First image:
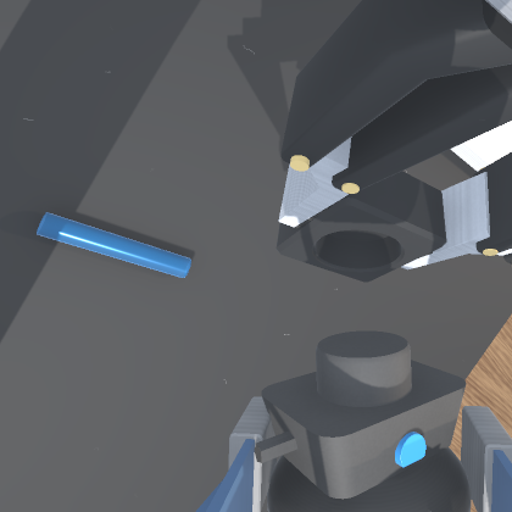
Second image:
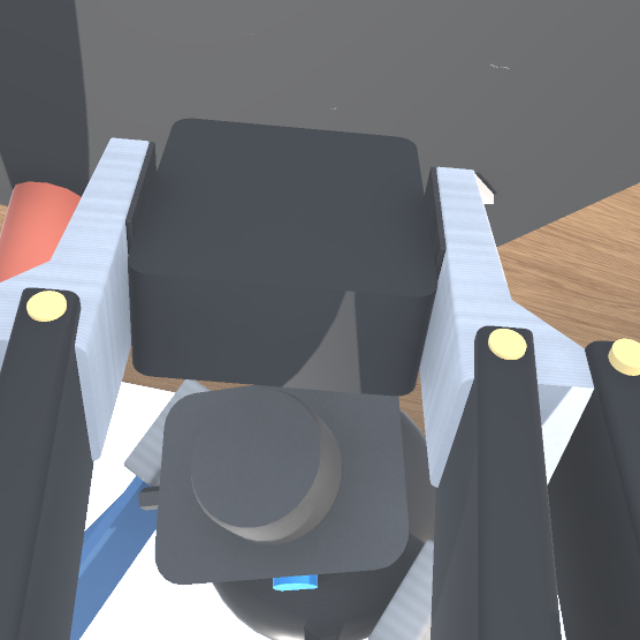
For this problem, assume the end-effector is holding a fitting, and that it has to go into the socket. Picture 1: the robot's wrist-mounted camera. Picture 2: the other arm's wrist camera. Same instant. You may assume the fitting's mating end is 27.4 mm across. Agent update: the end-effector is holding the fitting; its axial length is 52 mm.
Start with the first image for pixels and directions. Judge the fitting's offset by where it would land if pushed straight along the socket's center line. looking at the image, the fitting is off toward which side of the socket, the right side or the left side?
the right side

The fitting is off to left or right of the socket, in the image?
Right

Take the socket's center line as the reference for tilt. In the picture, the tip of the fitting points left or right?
left

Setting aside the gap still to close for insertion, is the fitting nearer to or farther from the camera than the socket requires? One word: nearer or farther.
nearer

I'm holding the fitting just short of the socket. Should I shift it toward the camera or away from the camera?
I should shift it away from the camera.

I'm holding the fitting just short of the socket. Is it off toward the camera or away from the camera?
It's off toward the camera.

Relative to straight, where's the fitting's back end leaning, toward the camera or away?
It's leaning away from the camera.

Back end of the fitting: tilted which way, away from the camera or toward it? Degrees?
Away from the camera, 32°
